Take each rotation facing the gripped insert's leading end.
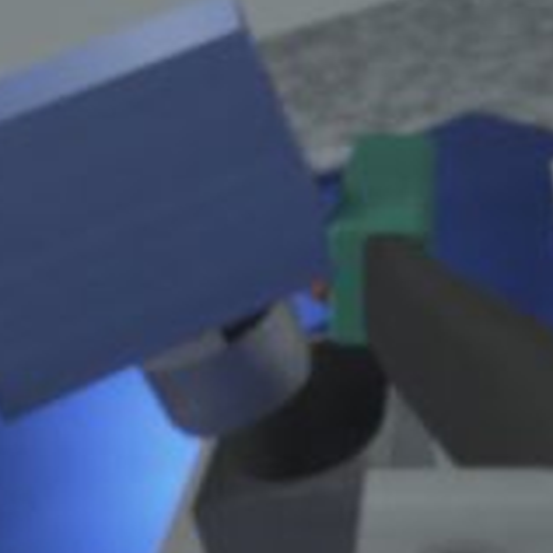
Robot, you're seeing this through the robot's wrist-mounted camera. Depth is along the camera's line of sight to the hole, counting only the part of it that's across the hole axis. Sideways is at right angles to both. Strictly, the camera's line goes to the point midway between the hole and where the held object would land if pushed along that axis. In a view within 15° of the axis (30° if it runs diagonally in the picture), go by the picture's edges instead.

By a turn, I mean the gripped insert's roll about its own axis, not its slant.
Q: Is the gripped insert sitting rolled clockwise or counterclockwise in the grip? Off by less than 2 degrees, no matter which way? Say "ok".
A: Clockwise
